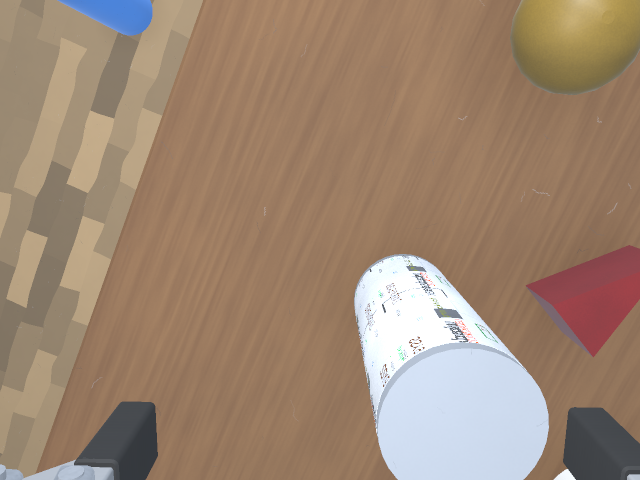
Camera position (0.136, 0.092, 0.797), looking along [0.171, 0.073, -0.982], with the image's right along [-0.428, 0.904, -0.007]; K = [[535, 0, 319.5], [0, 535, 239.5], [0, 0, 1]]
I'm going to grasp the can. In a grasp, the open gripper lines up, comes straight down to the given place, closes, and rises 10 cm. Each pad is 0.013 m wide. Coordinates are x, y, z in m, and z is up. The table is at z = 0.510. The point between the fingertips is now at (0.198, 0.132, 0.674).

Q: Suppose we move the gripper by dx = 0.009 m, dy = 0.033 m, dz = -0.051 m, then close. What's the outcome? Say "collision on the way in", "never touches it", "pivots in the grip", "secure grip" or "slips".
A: secure grip

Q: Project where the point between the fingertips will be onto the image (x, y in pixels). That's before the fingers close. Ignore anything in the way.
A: (424, 412)

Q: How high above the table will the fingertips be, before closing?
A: 0.113 m

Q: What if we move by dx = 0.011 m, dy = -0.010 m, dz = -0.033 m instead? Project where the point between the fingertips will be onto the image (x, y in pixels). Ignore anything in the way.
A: (307, 391)
